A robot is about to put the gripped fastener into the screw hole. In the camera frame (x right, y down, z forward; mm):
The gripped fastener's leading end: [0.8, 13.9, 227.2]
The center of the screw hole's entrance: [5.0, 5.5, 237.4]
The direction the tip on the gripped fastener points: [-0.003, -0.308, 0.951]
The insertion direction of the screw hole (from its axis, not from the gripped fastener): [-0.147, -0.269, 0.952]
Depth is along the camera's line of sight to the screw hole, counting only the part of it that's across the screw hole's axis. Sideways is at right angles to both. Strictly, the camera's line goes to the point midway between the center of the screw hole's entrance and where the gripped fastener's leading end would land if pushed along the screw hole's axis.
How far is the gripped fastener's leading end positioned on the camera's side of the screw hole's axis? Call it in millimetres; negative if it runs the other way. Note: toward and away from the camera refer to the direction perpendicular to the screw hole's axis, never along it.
-2.2
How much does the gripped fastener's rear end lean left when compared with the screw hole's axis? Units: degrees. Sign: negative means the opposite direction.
8
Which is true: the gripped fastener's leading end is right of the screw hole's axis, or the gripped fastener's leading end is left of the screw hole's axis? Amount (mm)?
7.7 mm left
